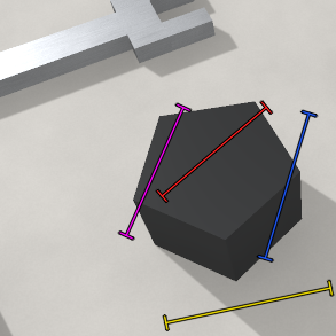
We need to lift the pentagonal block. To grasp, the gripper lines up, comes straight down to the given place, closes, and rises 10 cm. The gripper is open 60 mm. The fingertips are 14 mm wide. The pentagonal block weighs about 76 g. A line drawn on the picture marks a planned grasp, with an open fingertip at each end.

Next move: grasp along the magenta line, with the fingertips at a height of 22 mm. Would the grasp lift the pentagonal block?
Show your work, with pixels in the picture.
Open fingertips: (126, 235) and (183, 107)
Way in: clear.
The fingers overlap it by 14 mm from their tips.
Width at the pads: 40 mm
Once gripped, the pads press on it about 20° from head-on.
Weight: about 76 g
Center of mass: (221, 188), 24 mm horizontally from the middle of where it's gripped
The pads can hold that.
Answer: Yes.
